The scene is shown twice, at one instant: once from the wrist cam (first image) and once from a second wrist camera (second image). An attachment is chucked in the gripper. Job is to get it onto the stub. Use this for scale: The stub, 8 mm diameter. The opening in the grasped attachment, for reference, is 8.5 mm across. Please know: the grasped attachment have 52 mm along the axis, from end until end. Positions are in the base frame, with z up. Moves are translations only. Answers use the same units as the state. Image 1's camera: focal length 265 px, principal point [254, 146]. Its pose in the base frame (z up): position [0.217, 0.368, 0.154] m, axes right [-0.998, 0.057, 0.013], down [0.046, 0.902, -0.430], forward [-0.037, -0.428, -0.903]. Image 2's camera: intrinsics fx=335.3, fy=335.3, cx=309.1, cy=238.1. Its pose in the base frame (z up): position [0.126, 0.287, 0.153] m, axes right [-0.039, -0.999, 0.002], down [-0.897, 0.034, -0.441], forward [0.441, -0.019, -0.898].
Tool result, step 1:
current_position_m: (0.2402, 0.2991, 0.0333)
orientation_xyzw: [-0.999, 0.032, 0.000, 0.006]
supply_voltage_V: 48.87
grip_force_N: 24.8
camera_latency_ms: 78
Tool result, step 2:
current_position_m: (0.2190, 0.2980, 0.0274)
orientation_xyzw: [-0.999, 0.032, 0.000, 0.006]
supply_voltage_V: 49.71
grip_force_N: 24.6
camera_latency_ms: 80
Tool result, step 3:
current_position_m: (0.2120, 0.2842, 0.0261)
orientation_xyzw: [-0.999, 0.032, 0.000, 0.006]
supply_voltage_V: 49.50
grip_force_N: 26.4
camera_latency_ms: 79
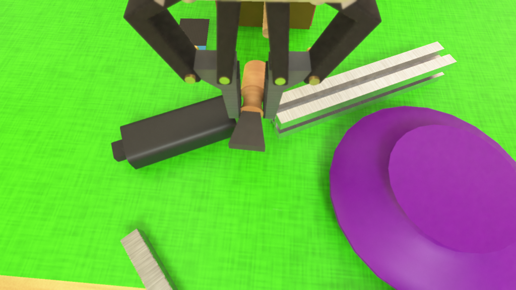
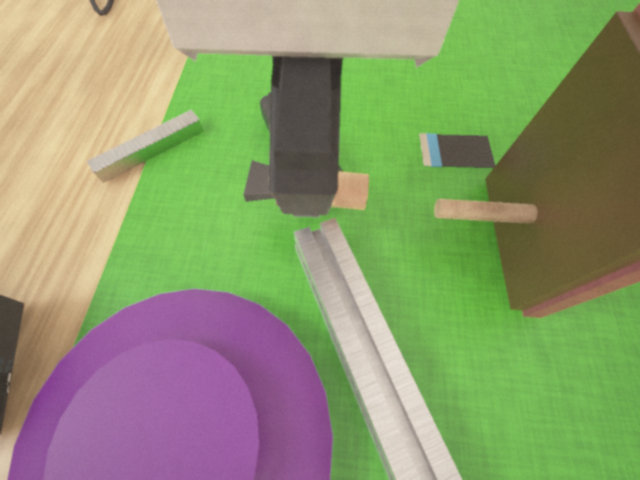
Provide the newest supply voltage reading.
49.50 V
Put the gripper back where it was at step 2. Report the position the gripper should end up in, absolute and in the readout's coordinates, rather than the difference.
(0.2190, 0.2980, 0.0274)
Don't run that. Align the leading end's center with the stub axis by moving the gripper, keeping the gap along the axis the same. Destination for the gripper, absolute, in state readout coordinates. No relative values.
(0.2061, 0.2849, 0.0260)
